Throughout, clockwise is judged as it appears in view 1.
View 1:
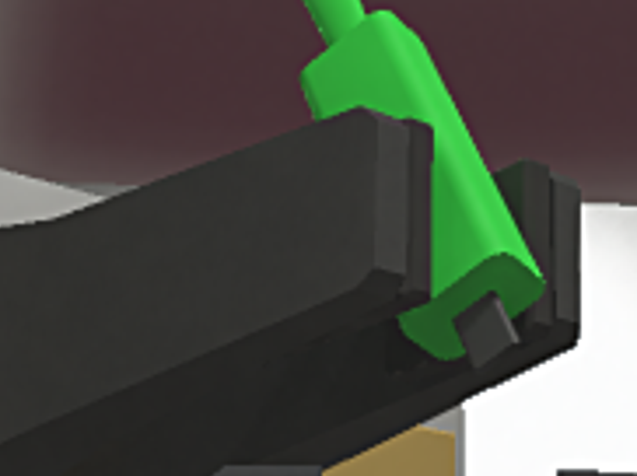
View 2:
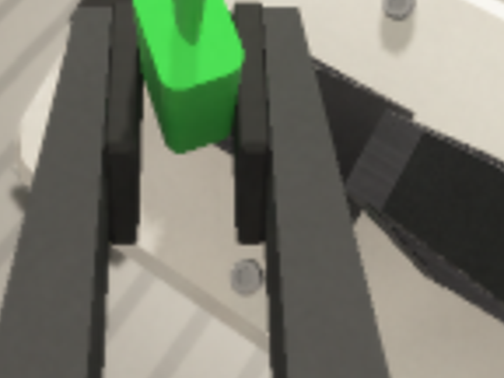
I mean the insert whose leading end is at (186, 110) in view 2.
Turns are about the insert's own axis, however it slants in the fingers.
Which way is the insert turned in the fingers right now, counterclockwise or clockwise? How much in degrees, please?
Clockwise, 19 deg

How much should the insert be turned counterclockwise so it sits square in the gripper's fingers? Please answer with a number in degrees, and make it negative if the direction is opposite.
19
